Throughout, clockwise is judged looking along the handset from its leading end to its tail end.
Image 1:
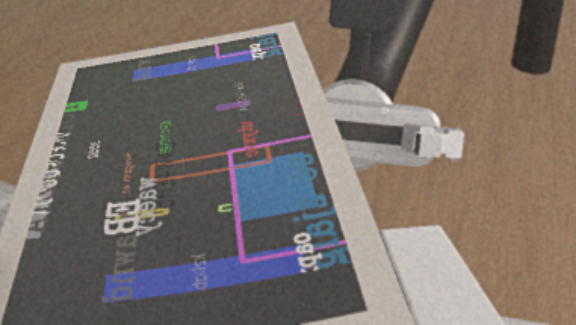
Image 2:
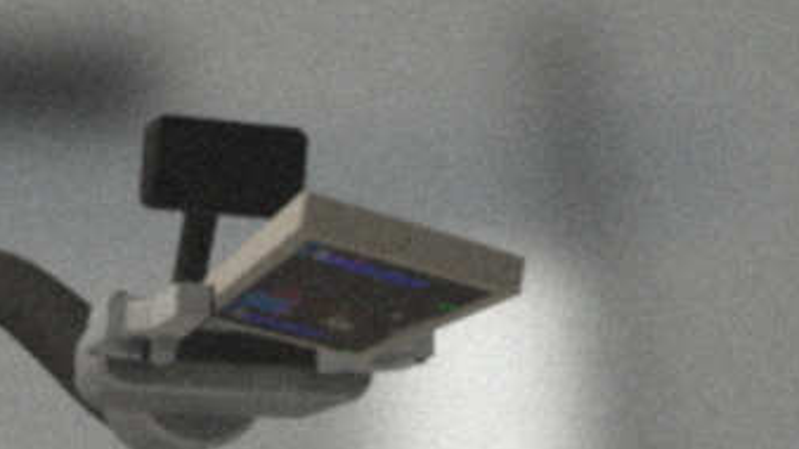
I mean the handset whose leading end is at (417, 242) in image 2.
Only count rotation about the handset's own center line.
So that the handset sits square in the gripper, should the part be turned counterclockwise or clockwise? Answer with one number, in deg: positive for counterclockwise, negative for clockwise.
11
